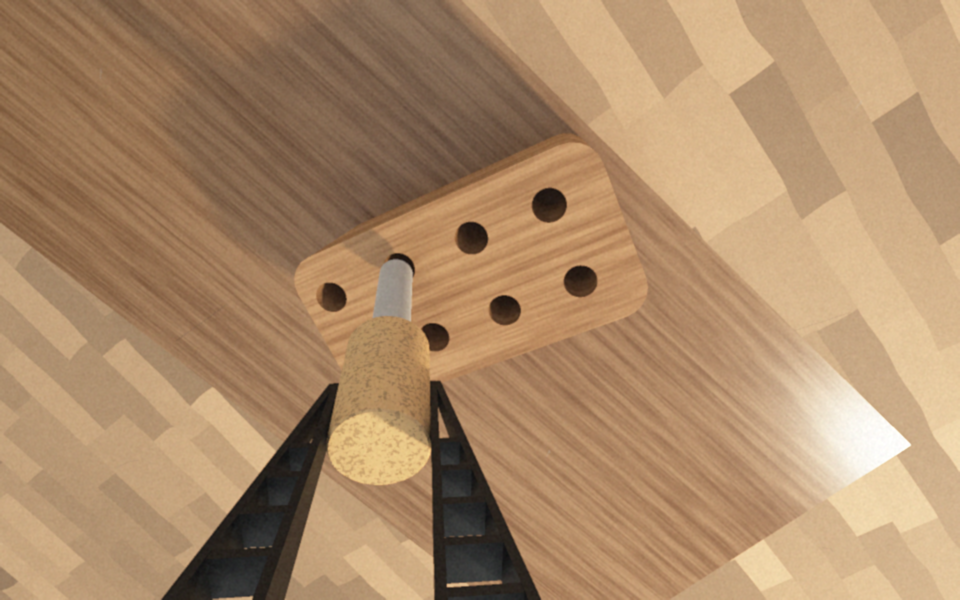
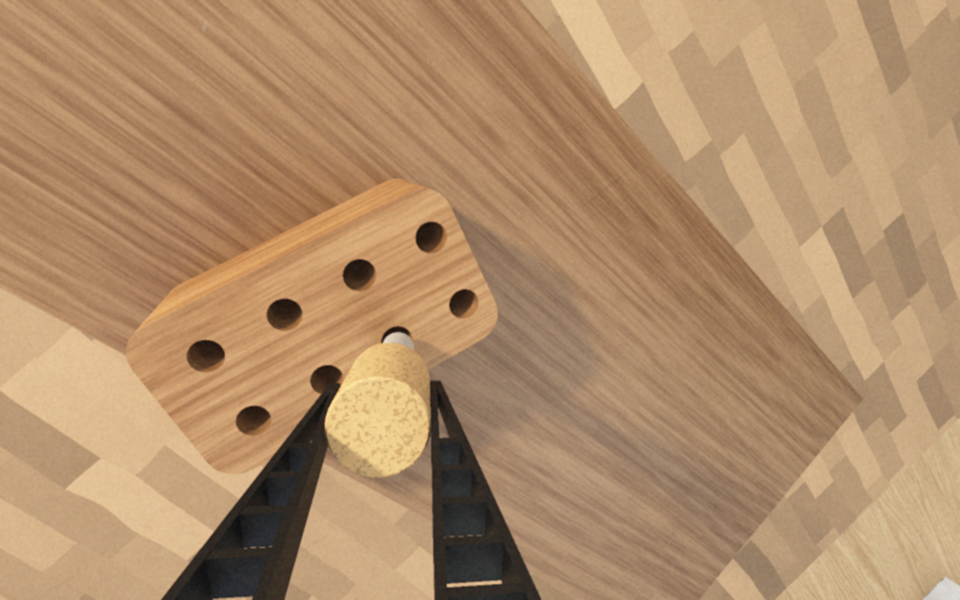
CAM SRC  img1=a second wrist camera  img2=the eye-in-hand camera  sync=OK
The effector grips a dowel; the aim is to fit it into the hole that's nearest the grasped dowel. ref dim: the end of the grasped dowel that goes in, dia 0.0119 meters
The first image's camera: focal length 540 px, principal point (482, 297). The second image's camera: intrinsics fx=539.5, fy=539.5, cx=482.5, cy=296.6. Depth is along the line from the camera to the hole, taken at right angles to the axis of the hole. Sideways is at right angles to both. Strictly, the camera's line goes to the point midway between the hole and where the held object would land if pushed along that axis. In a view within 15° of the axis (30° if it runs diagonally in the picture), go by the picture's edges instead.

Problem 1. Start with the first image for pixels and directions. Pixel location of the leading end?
(396, 274)

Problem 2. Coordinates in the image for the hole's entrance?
(399, 268)

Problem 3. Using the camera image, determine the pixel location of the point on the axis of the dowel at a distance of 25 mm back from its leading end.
(392, 308)

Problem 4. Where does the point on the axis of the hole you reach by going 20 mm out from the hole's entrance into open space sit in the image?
(384, 285)

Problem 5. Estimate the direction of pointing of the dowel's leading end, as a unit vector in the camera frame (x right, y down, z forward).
[-0.10, -0.49, 0.87]

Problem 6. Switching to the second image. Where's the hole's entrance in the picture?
(397, 341)

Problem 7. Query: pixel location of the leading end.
(398, 347)

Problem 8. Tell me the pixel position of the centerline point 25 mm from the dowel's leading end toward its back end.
(394, 362)

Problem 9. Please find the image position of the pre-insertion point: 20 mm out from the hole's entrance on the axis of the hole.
(406, 359)

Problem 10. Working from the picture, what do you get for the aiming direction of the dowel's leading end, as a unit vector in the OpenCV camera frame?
[-0.11, -0.11, 0.99]

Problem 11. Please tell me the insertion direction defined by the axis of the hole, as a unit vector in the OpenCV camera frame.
[-0.31, -0.26, 0.92]

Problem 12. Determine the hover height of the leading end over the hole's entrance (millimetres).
7

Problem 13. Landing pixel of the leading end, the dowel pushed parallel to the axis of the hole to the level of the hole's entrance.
(395, 341)

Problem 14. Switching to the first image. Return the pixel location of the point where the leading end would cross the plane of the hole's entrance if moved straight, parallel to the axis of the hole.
(401, 268)

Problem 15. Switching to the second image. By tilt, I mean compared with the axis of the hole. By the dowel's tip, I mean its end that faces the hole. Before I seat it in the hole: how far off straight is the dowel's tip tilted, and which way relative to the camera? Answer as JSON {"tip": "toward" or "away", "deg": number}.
{"tip": "away", "deg": 13}

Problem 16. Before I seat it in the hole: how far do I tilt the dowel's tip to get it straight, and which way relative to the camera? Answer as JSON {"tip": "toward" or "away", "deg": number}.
{"tip": "toward", "deg": 13}

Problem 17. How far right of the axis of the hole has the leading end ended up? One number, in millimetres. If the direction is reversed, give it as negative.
-1

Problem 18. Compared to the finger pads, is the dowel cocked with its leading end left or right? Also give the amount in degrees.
0°

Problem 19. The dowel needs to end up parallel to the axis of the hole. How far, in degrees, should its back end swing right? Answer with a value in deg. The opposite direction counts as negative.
7

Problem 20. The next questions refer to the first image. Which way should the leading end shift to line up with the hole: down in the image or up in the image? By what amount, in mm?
0 mm

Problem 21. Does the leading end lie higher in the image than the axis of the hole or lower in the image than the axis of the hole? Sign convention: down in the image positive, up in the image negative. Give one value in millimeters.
0

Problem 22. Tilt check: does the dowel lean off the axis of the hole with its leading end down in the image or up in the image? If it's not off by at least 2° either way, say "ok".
up
